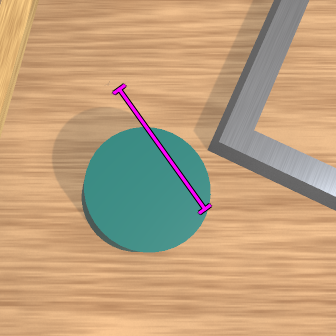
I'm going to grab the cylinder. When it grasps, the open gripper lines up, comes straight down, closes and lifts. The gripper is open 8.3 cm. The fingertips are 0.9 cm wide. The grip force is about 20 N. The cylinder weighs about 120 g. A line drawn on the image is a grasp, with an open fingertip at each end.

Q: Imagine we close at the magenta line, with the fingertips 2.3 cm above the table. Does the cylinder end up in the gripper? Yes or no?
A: No
